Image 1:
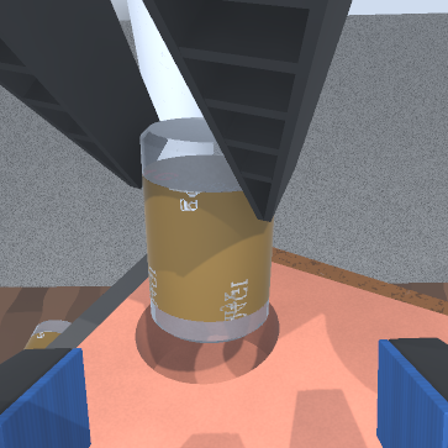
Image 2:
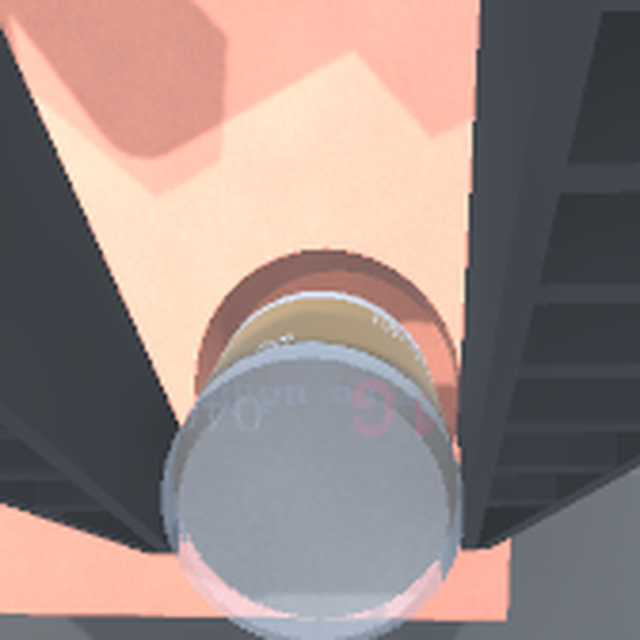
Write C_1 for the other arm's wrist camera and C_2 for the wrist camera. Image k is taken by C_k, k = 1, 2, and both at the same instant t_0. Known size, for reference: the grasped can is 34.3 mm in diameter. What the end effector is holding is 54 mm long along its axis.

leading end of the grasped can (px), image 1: x=210, y=314
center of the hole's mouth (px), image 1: x=207, y=327
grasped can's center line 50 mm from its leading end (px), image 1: x=210, y=143
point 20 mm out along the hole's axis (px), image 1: x=201, y=275
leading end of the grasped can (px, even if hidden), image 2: x=326, y=405
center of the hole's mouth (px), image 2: x=329, y=394
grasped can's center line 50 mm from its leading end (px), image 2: x=315, y=509
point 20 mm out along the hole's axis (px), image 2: x=317, y=392
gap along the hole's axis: 3.8 mm
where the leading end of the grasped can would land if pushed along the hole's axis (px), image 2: x=328, y=405
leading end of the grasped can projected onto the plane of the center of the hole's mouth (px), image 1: x=211, y=323
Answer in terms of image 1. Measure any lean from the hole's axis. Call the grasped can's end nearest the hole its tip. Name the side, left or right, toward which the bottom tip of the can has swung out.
left
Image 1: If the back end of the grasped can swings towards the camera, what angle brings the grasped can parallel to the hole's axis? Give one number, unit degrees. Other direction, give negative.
13
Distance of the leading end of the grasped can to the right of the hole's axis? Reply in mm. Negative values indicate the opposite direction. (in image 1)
1.2
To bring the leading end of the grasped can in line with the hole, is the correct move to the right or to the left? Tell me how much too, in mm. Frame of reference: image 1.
left, 1.2 mm
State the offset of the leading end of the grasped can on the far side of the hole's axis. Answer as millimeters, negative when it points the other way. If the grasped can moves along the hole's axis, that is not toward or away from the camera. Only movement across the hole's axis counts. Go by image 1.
1.3
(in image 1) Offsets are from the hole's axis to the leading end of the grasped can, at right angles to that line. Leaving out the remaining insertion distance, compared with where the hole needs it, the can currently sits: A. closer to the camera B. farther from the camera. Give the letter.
B
